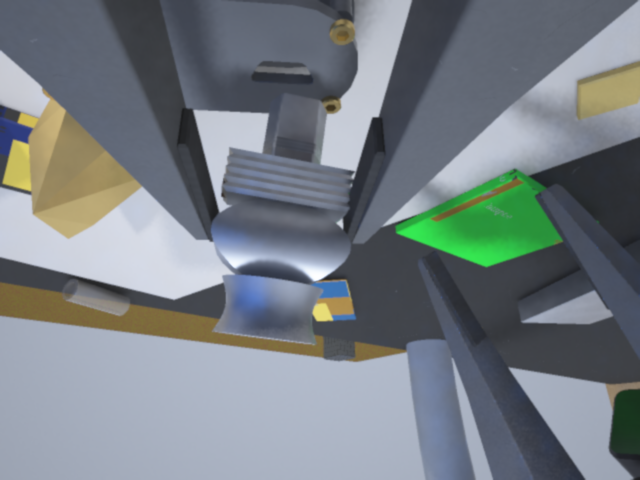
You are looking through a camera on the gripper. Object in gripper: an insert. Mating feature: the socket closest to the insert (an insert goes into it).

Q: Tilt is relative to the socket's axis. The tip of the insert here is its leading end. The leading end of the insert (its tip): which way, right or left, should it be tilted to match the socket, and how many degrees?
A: Left, 7°
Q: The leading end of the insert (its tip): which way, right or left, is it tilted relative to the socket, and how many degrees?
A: Right, 7°
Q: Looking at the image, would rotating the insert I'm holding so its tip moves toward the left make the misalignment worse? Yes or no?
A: No
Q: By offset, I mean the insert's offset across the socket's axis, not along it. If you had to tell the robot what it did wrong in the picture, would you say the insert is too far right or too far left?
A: I'd say it's too far right.
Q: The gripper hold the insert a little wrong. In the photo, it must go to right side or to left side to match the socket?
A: Left side
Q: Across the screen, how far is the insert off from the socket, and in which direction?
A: 5 mm to the right
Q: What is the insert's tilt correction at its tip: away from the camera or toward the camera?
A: The tip needs 11° away from the camera.
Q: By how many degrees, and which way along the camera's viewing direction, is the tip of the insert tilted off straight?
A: 11° toward the camera
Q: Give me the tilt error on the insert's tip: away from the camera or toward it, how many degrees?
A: Toward the camera, 11°
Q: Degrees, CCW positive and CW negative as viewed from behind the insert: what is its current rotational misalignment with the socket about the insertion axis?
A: -6°
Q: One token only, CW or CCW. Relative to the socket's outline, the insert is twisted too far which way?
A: CW
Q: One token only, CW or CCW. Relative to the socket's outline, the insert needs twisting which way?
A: CCW
